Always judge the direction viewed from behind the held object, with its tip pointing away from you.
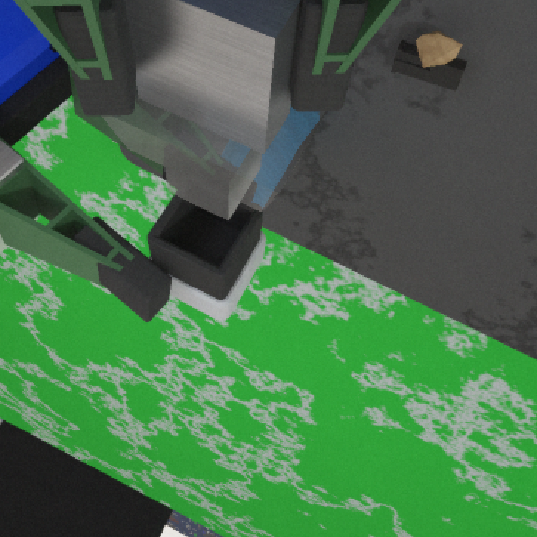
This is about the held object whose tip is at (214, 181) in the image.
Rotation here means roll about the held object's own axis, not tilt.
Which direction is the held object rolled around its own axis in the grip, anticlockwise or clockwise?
Clockwise
